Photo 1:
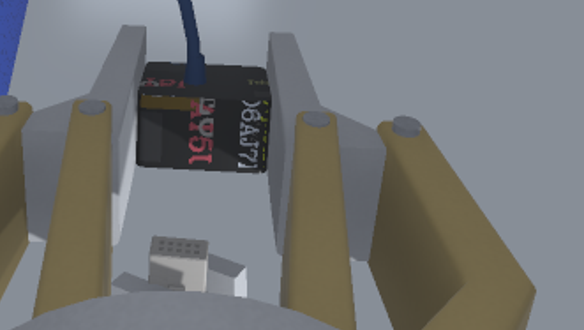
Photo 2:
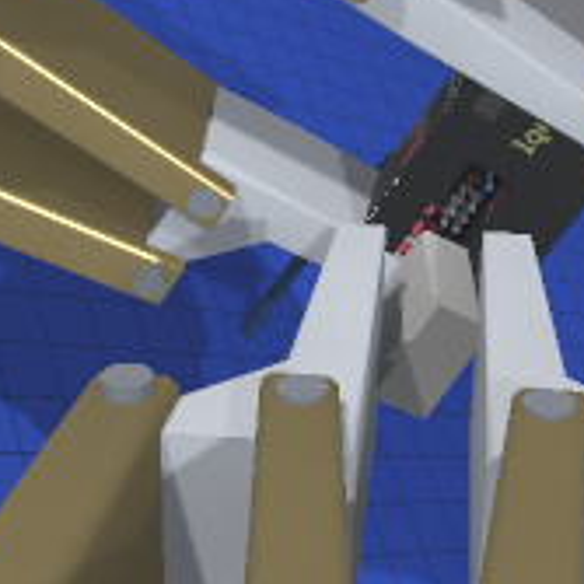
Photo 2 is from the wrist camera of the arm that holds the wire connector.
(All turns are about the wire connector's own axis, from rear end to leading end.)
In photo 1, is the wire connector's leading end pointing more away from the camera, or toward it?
toward
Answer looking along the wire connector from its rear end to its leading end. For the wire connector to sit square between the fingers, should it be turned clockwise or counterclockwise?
counterclockwise
